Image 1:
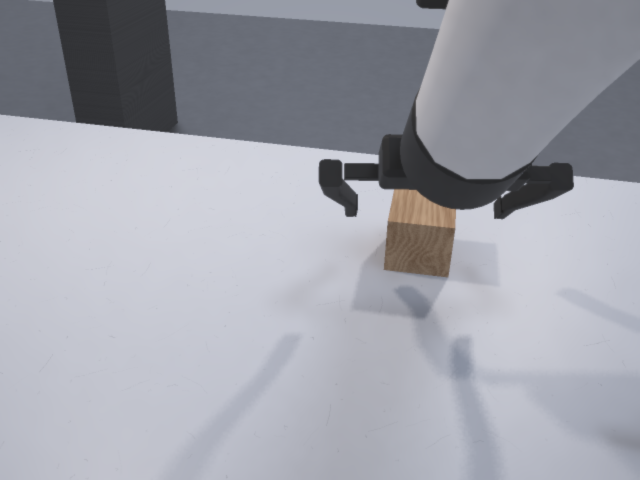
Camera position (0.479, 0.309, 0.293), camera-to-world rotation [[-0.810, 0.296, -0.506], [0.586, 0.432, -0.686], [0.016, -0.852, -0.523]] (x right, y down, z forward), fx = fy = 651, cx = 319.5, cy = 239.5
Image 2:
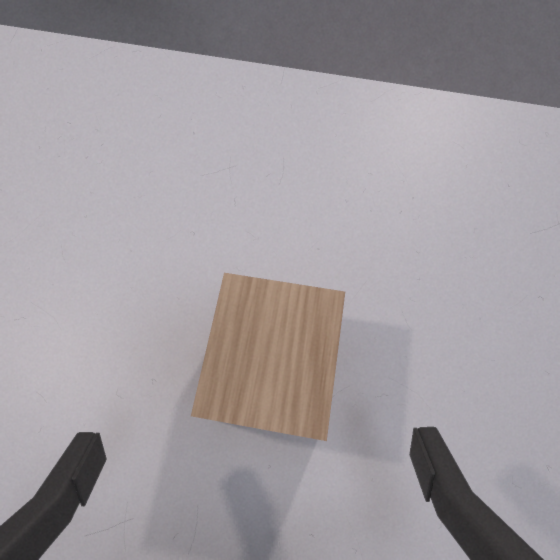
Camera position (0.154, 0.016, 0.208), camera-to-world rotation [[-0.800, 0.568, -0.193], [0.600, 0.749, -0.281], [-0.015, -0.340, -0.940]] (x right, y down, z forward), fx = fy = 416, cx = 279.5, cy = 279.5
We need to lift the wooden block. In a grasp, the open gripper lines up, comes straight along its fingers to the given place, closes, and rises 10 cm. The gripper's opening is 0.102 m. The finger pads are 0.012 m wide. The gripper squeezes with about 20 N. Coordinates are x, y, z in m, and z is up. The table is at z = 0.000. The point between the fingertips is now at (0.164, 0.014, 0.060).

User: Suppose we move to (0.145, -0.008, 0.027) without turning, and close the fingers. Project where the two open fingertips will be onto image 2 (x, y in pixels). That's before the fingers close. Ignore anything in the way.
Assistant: (151, 369) and (388, 365)

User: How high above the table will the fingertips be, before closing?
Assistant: 0.027 m

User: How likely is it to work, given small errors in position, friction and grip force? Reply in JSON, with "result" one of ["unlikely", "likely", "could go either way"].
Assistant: {"result": "likely"}

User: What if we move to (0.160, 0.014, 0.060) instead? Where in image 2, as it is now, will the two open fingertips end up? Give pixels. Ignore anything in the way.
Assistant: (115, 437) and (420, 432)

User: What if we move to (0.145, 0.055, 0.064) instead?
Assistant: (220, 521) and (555, 517)
